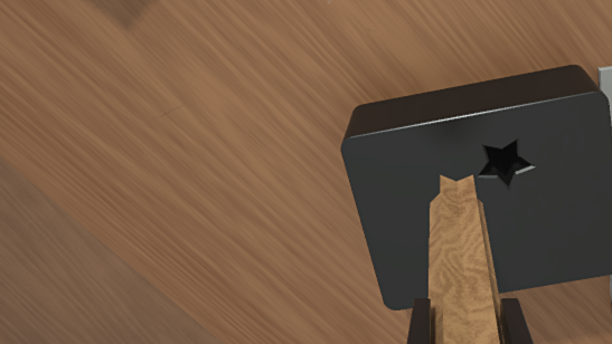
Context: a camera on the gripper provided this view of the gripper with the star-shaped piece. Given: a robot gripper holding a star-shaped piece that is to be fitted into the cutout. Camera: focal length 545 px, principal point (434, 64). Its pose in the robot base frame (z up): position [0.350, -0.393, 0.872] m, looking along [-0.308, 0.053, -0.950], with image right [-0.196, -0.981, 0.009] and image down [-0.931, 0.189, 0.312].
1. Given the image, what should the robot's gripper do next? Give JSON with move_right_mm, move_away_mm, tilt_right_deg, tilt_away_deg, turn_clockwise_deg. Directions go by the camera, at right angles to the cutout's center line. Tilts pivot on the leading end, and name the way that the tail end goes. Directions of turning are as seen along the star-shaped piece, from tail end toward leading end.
{"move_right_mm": 20.1, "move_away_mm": 7.4, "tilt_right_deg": 0, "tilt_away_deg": 5, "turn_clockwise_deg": -11}
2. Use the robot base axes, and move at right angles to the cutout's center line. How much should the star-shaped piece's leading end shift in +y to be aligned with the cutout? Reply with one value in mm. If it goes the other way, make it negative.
-20.0
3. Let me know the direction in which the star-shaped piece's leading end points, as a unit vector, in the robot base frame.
[-0.09, 0.01, -1.00]
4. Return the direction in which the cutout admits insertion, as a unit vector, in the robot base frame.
[0.00, 0.00, -1.00]
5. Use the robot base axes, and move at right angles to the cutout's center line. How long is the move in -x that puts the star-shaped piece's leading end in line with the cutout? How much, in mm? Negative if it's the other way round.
+7.7
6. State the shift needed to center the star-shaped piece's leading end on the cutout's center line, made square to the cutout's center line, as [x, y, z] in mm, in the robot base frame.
[-7.7, -20.0, 0.0]
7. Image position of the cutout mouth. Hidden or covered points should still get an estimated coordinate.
(504, 163)
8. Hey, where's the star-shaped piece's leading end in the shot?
(456, 195)
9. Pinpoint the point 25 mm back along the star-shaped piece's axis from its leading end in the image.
(459, 232)
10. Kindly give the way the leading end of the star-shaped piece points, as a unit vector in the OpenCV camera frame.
[0.00, -0.23, 0.97]
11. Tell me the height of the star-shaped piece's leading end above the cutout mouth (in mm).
29.8 mm
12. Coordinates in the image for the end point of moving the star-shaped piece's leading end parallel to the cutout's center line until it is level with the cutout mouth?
(452, 156)
